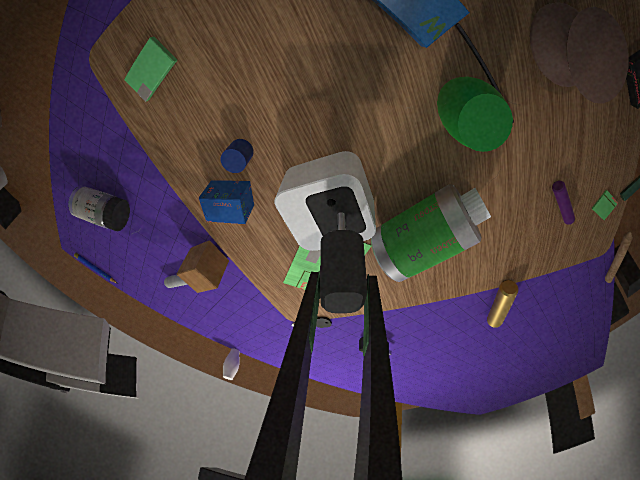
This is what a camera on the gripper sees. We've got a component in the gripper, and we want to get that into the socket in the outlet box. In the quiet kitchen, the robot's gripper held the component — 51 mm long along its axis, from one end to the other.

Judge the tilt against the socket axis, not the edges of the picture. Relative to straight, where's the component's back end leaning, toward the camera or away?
It's leaning away from the camera.
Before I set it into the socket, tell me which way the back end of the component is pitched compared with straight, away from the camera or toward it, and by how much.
Away from the camera by 11°
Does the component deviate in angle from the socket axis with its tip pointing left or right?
Left
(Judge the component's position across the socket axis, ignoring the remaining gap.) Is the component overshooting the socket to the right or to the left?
right
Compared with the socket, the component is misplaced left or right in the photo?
Right
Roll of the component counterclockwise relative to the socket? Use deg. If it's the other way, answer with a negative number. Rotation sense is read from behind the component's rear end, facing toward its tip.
-20
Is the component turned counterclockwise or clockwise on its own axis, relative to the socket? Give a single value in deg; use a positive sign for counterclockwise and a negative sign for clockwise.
-20
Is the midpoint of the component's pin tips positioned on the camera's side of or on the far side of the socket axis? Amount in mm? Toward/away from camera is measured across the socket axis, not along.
4.2 mm to the far side
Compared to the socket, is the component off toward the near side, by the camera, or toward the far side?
Toward the far side, 4.2 mm.
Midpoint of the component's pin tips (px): (340, 224)
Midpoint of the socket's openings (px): (336, 214)
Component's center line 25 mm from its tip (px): (342, 260)
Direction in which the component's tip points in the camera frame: [0.02, -0.82, 0.57]
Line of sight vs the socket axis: 39°
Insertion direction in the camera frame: [0.11, -0.69, 0.71]
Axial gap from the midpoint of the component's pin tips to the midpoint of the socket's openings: 3.5 mm
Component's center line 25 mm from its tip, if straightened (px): (338, 254)
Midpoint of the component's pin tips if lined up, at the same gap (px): (336, 218)
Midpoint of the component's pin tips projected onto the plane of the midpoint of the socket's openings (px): (341, 220)
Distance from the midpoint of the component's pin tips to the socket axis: 5.1 mm
